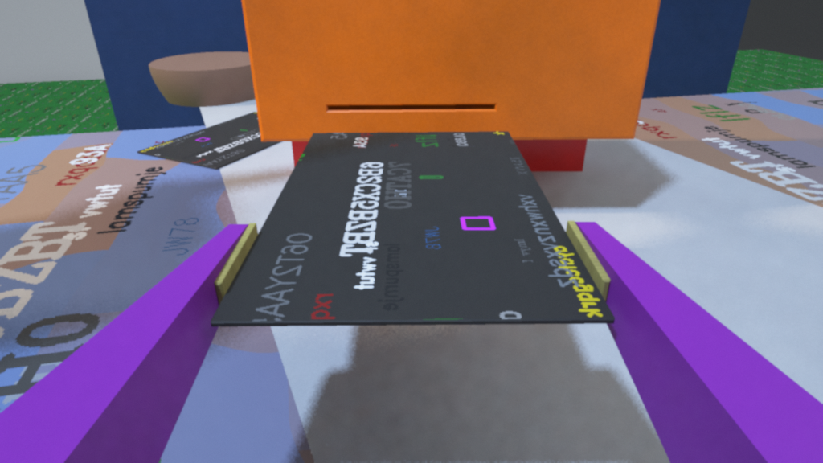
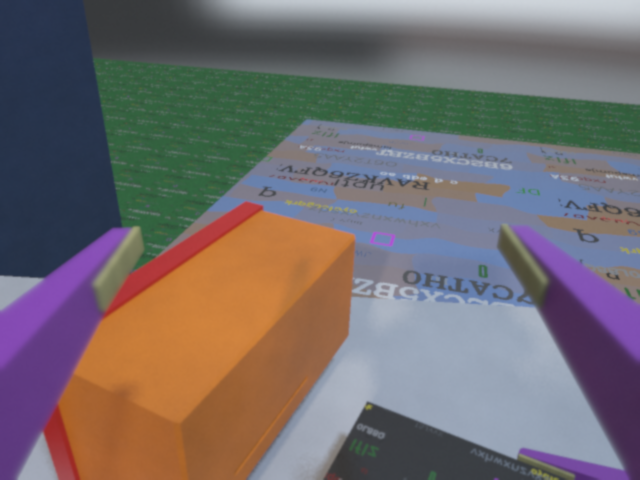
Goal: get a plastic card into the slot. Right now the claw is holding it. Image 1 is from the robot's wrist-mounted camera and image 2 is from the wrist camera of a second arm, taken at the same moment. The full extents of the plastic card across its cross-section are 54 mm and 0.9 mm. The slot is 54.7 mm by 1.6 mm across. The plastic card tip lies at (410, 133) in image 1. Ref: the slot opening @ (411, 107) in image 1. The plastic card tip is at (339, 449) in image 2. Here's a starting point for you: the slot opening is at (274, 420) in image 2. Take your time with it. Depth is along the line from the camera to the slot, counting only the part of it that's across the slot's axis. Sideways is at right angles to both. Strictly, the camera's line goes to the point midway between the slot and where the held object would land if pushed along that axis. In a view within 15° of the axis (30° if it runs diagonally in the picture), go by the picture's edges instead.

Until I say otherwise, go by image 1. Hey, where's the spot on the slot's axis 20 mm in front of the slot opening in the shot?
(411, 125)

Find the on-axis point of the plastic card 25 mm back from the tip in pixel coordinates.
(411, 164)

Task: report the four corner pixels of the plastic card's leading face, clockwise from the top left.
(318, 132), (503, 131), (502, 134), (318, 135)

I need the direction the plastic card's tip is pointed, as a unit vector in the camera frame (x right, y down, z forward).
[0.00, -0.46, 0.89]

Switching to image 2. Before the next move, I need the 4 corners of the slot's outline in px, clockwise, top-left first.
(306, 377), (306, 379), (236, 473), (236, 471)

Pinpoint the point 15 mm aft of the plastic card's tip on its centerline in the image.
(377, 465)

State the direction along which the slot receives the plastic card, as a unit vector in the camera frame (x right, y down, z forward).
[-0.89, -0.24, 0.39]

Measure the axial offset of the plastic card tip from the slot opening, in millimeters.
29 mm

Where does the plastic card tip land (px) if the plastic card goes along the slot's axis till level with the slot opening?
(274, 420)

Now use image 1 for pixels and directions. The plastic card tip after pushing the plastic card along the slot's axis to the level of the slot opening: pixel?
(410, 107)

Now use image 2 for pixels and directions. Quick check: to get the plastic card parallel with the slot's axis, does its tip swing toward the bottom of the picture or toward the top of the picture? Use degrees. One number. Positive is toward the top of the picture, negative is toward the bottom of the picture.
0

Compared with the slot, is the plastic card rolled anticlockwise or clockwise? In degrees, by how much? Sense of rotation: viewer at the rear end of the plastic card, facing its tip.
0°
